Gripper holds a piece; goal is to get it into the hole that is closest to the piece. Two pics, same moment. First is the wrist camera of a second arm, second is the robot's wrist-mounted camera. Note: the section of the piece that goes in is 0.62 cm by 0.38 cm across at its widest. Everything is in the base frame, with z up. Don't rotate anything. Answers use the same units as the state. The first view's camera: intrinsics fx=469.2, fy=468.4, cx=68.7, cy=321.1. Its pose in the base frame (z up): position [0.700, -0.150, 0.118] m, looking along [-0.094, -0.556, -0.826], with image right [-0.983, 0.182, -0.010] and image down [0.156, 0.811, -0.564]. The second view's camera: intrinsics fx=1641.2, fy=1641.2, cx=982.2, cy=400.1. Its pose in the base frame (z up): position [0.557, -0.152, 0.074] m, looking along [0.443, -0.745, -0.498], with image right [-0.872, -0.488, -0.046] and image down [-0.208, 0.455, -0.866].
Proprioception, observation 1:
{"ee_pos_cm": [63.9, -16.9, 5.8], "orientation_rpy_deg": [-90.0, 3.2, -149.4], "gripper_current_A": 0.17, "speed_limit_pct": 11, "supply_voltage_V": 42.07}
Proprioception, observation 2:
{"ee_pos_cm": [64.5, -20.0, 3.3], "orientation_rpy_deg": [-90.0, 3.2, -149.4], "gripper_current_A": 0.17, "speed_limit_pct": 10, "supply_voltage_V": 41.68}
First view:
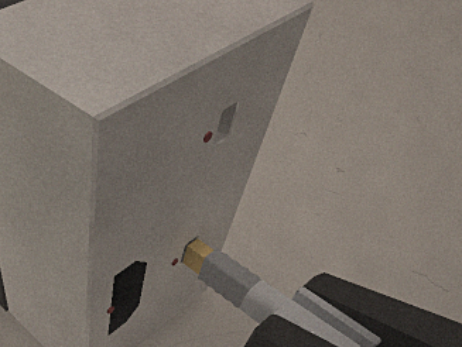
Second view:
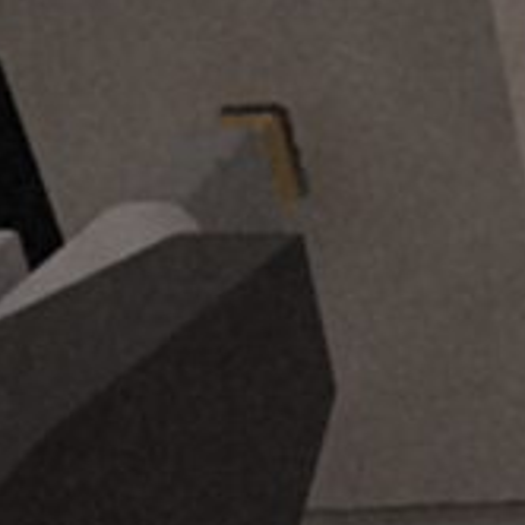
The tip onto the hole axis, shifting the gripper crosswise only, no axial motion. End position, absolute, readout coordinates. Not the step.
[64.5, -20.0, 3.3]
